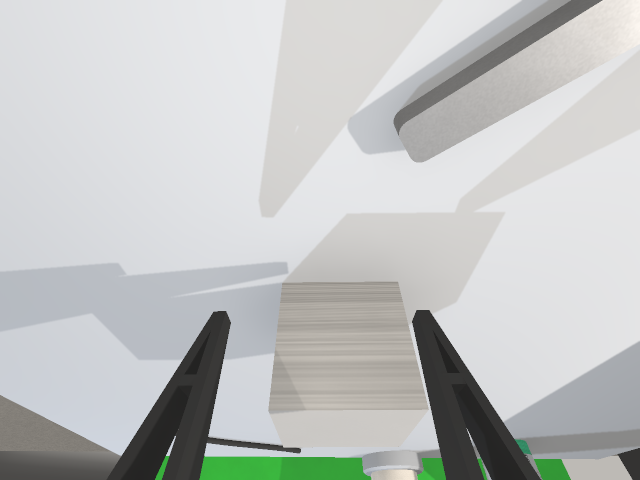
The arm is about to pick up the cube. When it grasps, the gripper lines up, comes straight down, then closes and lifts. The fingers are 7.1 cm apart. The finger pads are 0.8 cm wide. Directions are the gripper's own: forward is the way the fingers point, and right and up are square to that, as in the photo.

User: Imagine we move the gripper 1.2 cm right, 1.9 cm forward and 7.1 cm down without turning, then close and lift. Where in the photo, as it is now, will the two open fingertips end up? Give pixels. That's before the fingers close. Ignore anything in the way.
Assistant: (282, 352) and (401, 352)

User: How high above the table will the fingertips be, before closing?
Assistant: 1.5 cm

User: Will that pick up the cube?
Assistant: Yes
